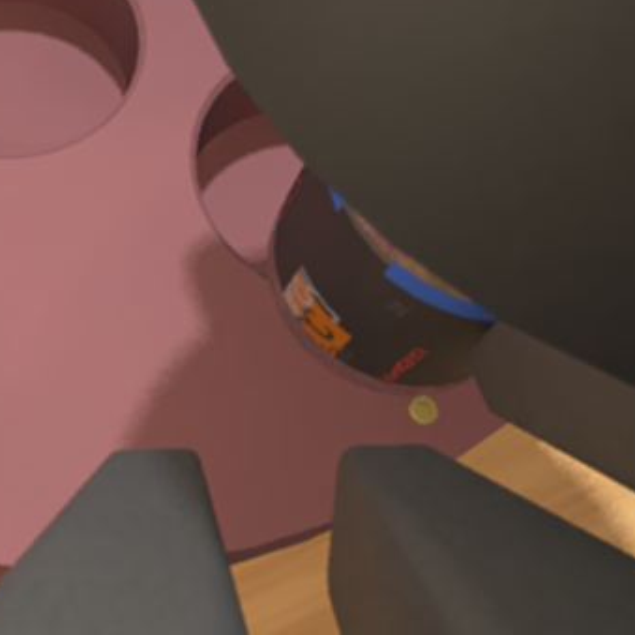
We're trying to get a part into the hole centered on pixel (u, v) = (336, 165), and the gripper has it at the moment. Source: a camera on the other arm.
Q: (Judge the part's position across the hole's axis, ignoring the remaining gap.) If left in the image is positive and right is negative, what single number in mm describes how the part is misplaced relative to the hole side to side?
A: -1.5 mm
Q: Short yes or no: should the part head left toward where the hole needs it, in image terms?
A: Yes
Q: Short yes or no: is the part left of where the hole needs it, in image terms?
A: No
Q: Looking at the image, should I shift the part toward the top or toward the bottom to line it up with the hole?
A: Shift it toward the top of the image.
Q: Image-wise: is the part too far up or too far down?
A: Too far down
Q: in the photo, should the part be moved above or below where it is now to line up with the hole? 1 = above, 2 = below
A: 1
